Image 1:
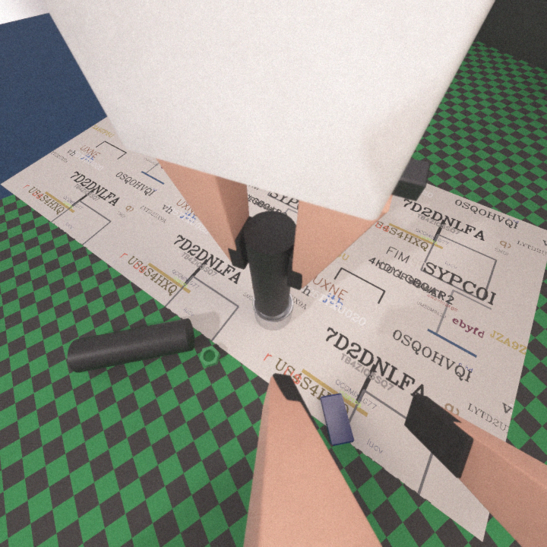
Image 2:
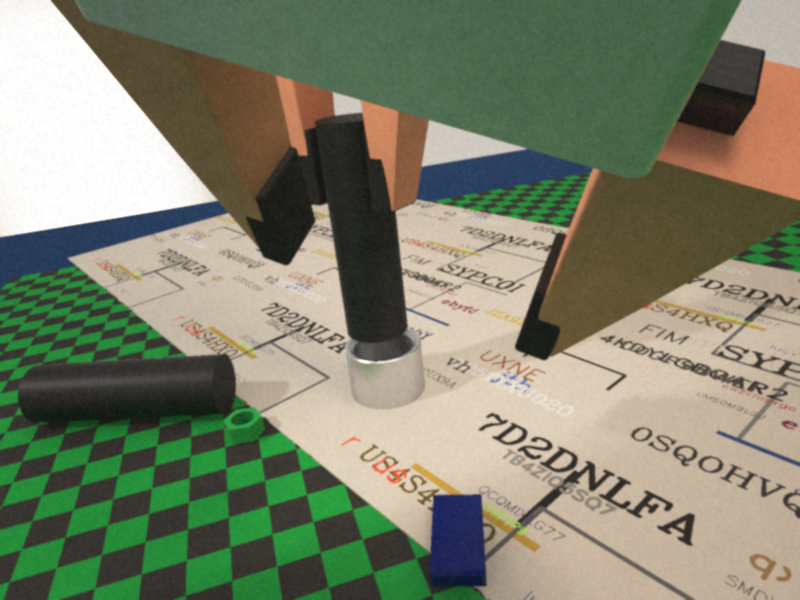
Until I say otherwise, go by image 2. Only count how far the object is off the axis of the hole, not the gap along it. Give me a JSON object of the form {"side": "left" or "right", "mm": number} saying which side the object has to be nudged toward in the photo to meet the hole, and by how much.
{"side": "right", "mm": 1}
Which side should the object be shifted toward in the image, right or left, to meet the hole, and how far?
Right, 1 mm
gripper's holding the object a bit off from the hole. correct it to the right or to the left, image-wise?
to the right
